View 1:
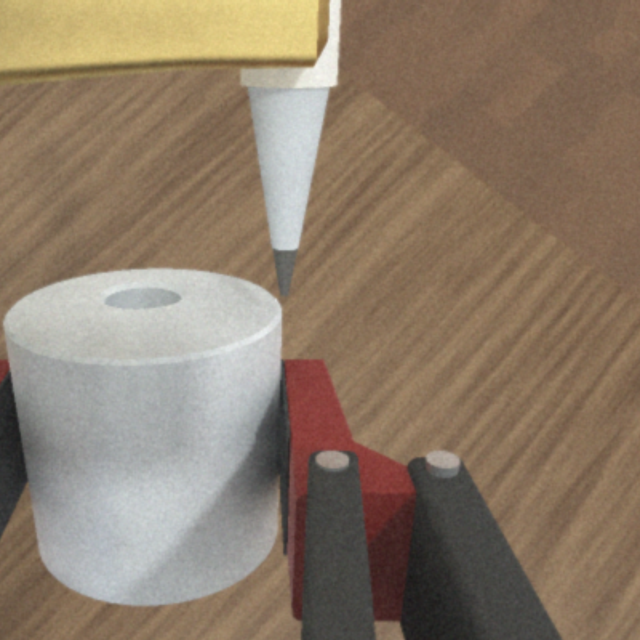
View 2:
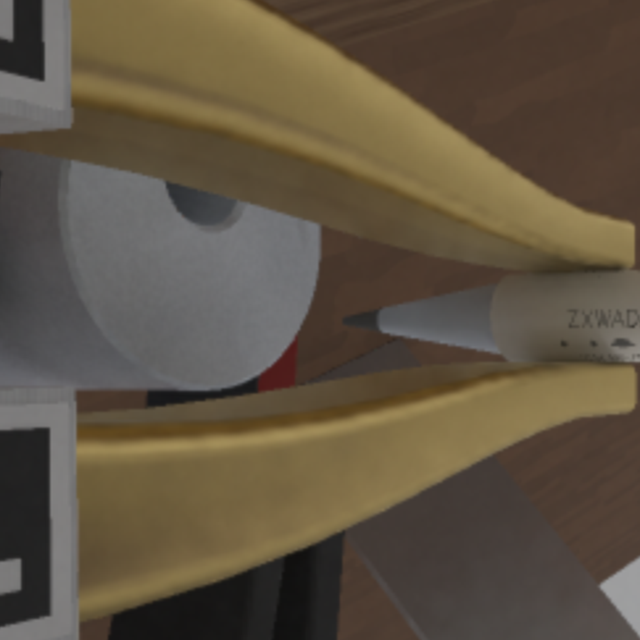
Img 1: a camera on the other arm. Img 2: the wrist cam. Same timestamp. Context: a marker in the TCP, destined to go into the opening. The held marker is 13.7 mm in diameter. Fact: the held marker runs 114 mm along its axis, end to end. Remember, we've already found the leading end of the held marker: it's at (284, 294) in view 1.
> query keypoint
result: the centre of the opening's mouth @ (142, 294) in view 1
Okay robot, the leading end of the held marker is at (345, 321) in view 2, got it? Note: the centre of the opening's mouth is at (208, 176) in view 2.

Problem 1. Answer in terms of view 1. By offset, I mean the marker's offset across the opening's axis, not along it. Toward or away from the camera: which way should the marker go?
Away from the camera
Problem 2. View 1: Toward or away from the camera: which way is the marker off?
Toward the camera
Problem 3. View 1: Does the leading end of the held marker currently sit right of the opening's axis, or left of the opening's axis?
right
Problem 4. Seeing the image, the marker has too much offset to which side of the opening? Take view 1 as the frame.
The right
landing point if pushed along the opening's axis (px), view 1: (283, 327)
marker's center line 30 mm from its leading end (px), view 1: (288, 94)
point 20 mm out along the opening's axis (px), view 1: (135, 184)
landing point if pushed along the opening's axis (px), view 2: (316, 321)
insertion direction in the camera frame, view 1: [0.00, 0.89, 0.45]
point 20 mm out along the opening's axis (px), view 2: (322, 169)
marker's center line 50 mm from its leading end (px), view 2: (624, 316)
